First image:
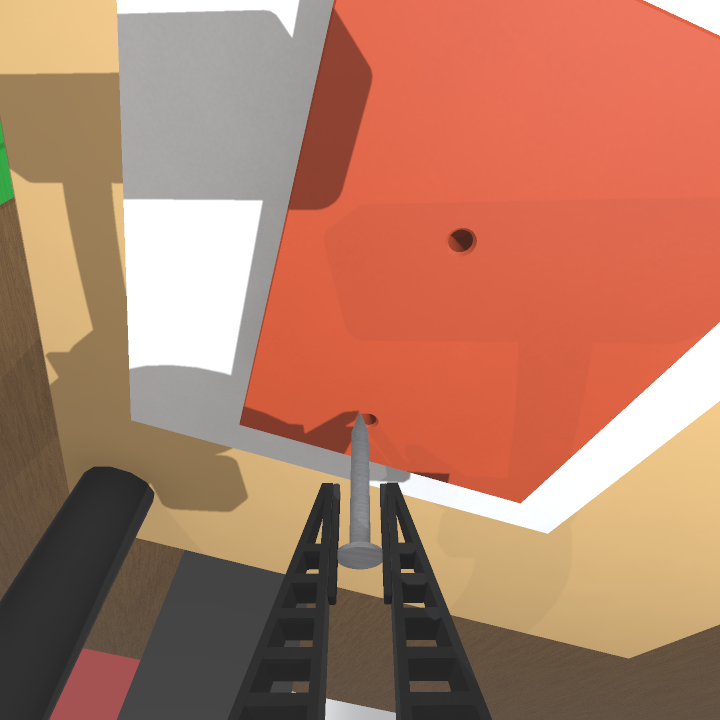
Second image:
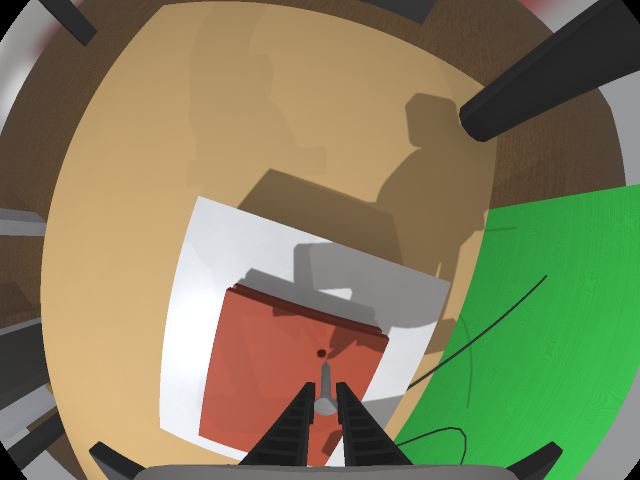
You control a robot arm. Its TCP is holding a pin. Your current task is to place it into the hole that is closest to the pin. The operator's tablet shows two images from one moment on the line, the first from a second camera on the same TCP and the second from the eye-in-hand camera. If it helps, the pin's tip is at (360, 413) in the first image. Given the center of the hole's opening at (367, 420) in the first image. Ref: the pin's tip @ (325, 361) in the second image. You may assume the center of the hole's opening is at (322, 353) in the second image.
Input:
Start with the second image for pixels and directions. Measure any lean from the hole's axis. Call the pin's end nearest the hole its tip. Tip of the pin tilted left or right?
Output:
Right

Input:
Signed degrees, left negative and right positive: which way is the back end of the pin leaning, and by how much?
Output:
-6°

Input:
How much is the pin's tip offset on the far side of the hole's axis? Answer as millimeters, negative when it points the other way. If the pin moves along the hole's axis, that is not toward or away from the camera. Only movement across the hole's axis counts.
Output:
4.3

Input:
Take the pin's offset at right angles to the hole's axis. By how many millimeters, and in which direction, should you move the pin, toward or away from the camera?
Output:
4.3 mm toward the camera

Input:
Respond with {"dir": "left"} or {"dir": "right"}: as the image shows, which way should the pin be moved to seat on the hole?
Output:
{"dir": "left"}

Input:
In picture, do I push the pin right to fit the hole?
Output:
No
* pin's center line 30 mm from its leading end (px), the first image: (360, 517)
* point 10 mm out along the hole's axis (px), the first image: (364, 450)
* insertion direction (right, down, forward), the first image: [0.10, -0.65, 0.75]
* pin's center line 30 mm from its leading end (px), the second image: (325, 394)
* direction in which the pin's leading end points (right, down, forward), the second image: [0.00, 0.00, 1.00]
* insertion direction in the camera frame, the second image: [-0.10, 0.01, 1.00]
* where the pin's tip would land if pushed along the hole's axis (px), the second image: (325, 360)
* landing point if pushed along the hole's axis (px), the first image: (360, 410)
